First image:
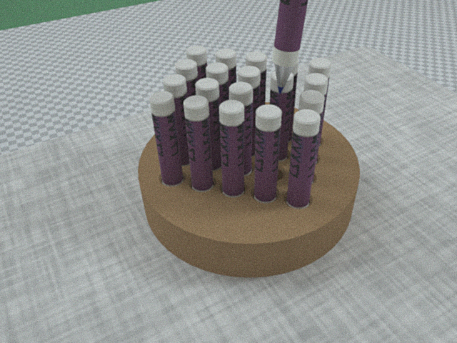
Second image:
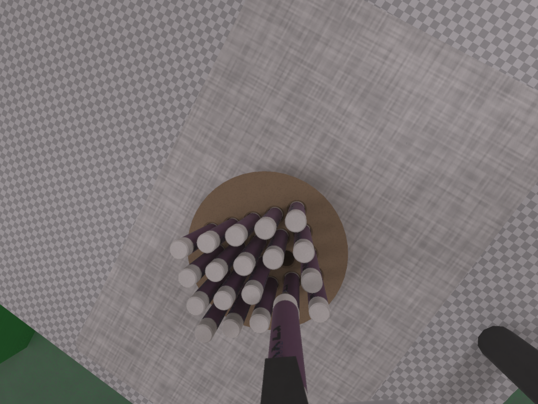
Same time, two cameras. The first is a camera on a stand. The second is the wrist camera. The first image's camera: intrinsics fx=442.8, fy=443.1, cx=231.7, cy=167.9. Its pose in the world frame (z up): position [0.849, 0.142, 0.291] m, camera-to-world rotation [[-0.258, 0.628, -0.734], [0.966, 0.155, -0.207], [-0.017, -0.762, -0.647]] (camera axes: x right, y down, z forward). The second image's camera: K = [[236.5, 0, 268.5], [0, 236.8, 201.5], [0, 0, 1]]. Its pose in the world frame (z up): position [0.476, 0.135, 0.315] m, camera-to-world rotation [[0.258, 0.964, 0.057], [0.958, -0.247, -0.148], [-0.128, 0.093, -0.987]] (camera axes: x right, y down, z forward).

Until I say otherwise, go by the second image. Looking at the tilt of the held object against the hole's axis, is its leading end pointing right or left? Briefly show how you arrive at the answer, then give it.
Leading end at (285, 291)
50 mm back along its center line: (285, 323)
If it were straight, that would be at (280, 327)
The difference has a component of 4.3 px right
At about 1.56 px/mm, that's 4.3 / 1.56 = 2.8 mm
Its rear end leans asin(2.8 / 50) = 3° that way, so its leading end points left
Answer: Left

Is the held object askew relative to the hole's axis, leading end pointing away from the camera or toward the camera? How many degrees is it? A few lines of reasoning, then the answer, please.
Leading end at (285, 291)
50 mm back along its center line: (285, 323)
If it were straight, that would be at (280, 327)
The difference has a component of 4.5 px toward the camera
At about 1.45 px/mm, that's 4.5 / 1.45 = 3.1 mm
Its rear end leans asin(3.1 / 50) = 4° that way, so its leading end points away from the camera
Answer: Away, 4°
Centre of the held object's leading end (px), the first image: (279, 92)
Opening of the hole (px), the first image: (271, 172)
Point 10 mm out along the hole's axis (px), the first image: (272, 163)
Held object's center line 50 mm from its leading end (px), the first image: (289, 27)
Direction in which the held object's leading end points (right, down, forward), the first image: [-0.06, 0.77, 0.63]
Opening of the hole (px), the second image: (286, 258)
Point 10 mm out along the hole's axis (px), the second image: (285, 261)
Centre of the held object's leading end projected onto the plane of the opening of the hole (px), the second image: (289, 259)
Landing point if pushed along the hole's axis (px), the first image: (275, 174)
